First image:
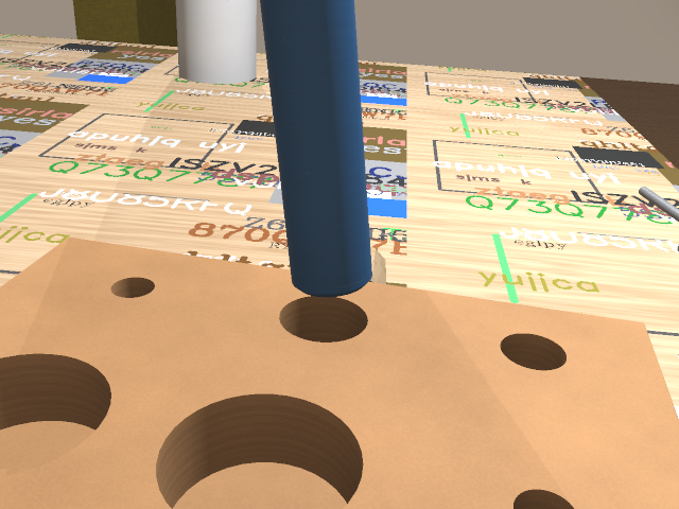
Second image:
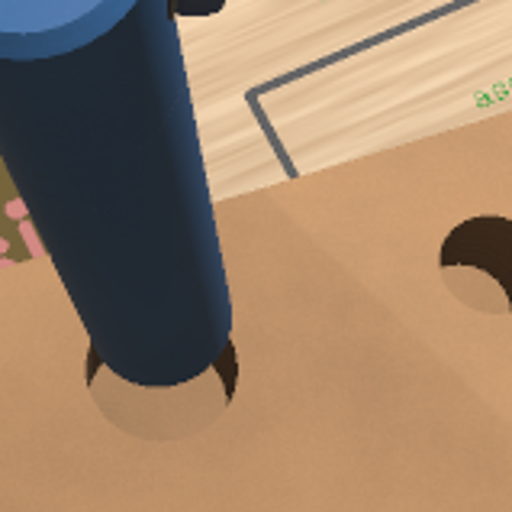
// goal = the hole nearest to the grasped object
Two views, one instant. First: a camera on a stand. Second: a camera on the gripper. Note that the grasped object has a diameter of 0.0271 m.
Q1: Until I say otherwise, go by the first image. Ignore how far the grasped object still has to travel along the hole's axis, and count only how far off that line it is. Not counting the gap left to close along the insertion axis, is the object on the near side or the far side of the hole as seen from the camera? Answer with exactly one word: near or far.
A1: far
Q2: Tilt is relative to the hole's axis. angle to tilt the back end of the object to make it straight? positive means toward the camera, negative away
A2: +4°
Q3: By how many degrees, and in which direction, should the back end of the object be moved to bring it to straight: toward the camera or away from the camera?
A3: 4°, toward the camera
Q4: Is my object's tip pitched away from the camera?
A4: No.
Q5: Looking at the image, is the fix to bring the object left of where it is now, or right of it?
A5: The fix is to bring it left.
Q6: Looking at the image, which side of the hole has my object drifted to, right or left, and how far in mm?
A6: Right, 2.3 mm
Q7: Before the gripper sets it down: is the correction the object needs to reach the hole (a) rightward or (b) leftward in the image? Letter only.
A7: b
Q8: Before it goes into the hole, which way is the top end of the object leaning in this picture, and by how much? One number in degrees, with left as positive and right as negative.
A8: 8°
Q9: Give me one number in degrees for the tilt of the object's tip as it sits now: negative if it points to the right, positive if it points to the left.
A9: -8°
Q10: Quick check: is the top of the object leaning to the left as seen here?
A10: Yes.
